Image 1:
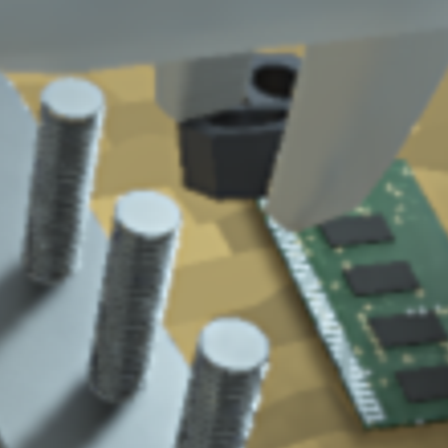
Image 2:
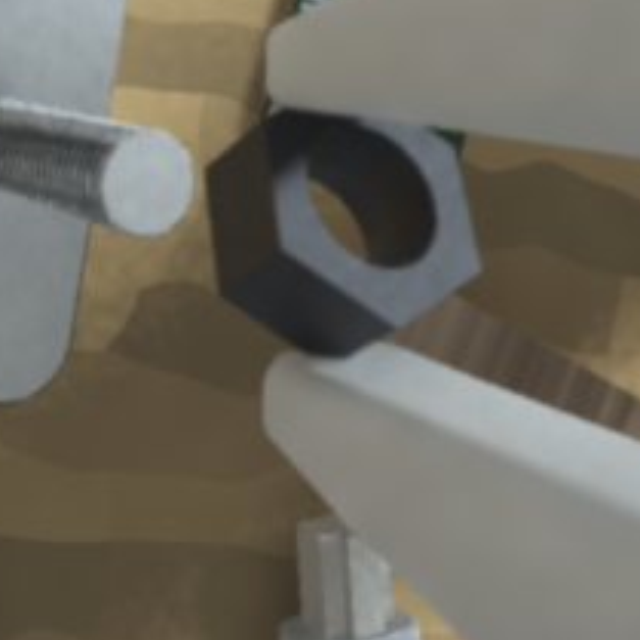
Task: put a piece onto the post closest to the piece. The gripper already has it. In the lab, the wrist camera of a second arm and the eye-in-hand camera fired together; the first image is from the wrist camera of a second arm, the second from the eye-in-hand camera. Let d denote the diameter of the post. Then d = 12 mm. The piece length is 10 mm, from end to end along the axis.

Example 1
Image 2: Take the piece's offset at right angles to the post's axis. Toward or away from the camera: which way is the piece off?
Toward the camera

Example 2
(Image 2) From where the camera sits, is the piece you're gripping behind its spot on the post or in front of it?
In front

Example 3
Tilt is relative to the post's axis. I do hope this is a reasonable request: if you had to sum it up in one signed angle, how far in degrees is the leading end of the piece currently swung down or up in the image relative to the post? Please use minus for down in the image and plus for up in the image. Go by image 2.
-31°

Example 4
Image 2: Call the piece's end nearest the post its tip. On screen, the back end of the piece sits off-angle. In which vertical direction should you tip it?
Down

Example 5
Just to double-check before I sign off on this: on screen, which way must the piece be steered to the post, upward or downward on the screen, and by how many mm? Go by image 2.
Upward, 1.2 mm

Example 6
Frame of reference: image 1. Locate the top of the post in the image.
(234, 343)

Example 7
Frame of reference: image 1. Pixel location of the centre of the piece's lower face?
(257, 183)

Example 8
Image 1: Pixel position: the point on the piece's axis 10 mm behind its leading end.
(251, 118)

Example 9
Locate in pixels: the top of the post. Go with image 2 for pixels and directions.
(148, 184)

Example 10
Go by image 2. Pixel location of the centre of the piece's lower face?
(305, 243)

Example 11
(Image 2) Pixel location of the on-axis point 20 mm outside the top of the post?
(239, 210)

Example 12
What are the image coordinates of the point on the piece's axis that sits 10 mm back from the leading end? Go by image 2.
(371, 196)

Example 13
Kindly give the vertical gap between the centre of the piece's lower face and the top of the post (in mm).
37.7

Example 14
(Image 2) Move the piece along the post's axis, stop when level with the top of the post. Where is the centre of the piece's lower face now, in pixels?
(120, 187)

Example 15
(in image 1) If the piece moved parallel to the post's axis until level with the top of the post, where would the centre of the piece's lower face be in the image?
(217, 351)

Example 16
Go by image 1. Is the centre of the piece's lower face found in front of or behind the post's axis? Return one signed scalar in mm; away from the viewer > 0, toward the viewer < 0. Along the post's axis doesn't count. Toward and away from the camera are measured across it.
-2.6
